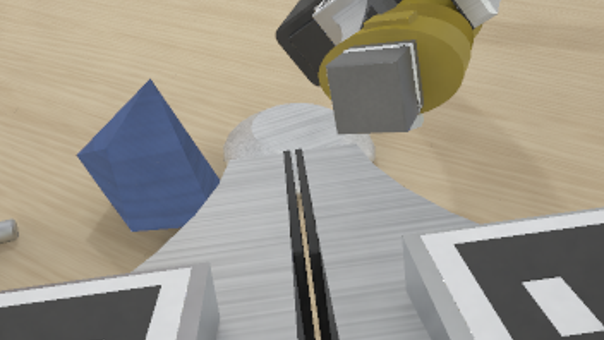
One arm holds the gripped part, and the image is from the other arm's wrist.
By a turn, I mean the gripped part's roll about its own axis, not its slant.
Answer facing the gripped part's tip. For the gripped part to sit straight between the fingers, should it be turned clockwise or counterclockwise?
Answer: counterclockwise

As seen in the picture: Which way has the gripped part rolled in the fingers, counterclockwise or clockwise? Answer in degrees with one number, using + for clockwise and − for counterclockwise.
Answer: 26

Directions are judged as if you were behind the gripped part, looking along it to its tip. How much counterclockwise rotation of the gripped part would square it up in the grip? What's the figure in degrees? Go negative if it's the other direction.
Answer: -26

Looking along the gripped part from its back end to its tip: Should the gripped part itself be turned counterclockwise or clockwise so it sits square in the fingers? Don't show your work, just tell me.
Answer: clockwise
